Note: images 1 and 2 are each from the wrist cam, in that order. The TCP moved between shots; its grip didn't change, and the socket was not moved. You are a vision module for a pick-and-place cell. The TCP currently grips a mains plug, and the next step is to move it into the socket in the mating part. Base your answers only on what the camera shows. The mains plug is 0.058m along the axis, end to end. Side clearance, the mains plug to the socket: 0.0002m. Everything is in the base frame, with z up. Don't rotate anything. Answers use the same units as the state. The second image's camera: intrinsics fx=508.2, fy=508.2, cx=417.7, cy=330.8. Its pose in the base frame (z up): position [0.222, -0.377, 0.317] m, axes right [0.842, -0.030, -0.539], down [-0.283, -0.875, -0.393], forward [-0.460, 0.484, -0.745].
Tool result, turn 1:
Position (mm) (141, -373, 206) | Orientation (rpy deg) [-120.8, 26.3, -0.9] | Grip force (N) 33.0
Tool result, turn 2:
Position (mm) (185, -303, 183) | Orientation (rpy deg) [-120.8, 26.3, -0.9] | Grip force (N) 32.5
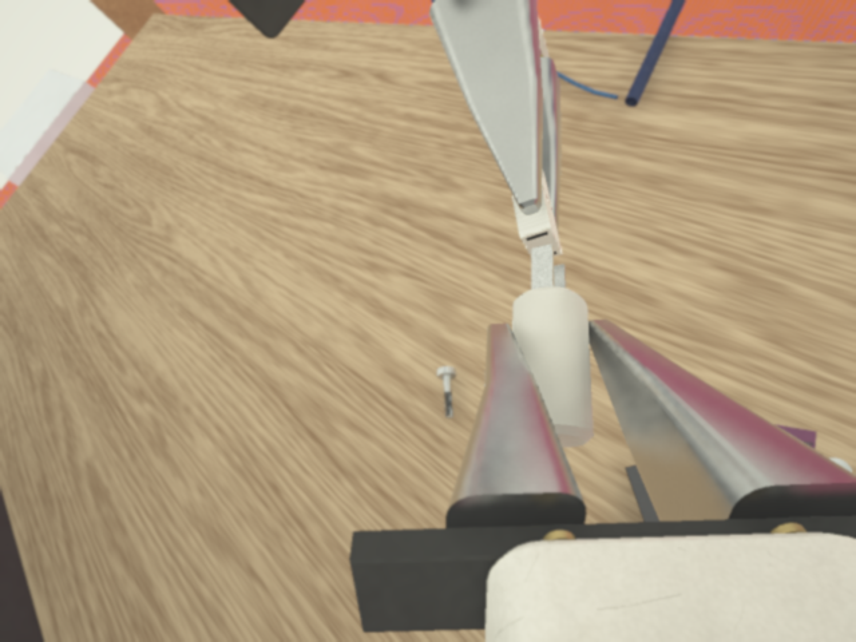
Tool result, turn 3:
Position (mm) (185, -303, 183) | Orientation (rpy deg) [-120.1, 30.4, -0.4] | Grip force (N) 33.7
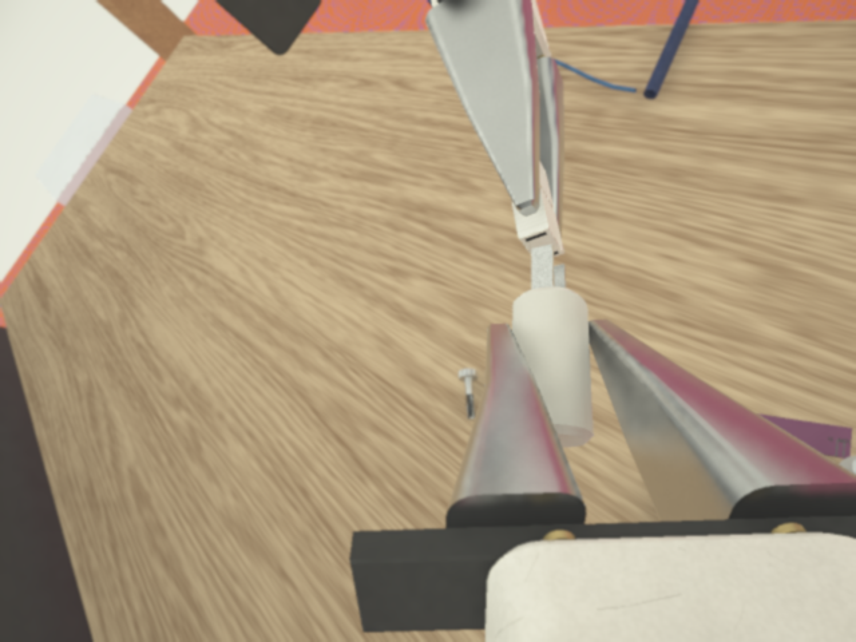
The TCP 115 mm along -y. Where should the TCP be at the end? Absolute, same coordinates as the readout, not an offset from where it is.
(185, -418, 183)
